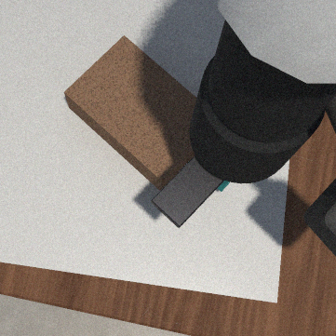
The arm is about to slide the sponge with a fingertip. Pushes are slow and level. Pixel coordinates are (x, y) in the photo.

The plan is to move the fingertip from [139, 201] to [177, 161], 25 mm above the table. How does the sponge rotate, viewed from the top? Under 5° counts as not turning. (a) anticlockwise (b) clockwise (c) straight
a
